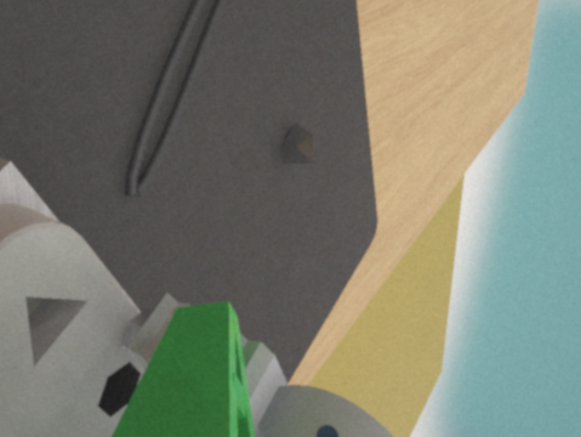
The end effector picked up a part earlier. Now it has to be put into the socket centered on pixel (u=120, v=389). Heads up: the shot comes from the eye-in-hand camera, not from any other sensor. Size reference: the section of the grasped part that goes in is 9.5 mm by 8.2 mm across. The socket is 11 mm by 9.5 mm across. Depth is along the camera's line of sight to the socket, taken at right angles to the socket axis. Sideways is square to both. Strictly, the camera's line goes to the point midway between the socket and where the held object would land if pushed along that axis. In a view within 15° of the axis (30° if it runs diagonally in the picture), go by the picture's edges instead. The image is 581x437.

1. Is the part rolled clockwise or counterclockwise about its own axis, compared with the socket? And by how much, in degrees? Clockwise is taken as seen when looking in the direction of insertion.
0°
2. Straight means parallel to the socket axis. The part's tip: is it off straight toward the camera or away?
Toward, by 3°.
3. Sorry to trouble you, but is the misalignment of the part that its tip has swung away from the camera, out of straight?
No
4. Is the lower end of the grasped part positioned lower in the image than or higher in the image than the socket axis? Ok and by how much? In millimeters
10.4 mm higher
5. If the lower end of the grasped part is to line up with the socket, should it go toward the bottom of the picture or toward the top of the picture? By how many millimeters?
10.4 mm down
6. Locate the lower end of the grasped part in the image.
[138, 331]
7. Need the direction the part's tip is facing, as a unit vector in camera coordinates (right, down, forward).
[-0.78, -0.21, 0.59]
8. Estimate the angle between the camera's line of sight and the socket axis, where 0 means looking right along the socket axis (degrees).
54
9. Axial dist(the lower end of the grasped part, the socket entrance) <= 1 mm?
Yes
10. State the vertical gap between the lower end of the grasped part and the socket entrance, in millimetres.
0.6
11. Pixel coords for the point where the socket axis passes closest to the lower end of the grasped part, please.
[122, 390]
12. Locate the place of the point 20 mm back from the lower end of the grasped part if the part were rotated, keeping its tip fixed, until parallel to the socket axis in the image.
[217, 379]
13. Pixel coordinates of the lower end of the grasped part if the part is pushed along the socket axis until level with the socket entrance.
[136, 330]
